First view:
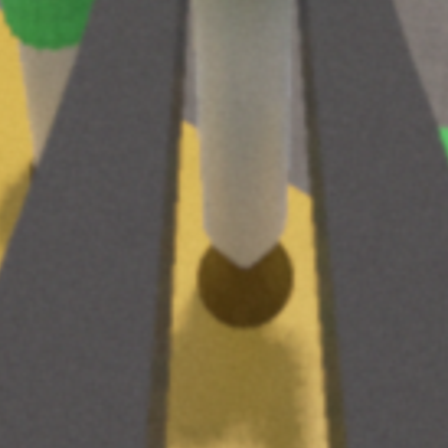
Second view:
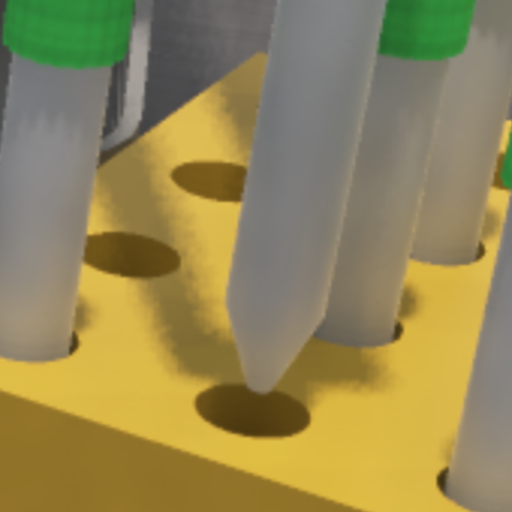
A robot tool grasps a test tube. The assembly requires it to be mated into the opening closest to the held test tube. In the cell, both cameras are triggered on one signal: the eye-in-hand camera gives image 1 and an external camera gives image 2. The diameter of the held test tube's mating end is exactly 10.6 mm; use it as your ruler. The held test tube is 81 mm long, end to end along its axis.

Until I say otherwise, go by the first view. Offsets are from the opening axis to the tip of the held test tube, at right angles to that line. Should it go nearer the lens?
Yes
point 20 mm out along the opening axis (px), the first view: [245, 187]
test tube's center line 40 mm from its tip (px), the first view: [243, 59]
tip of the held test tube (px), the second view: [259, 387]
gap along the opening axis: 3 mm
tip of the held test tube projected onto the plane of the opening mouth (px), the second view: [254, 414]
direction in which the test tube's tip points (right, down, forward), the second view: [-0.07, 0.85, 0.53]
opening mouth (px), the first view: [245, 277]
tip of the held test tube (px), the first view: [244, 256]
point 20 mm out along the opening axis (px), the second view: [283, 241]
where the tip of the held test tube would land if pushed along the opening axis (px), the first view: [244, 270]
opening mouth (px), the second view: [252, 410]
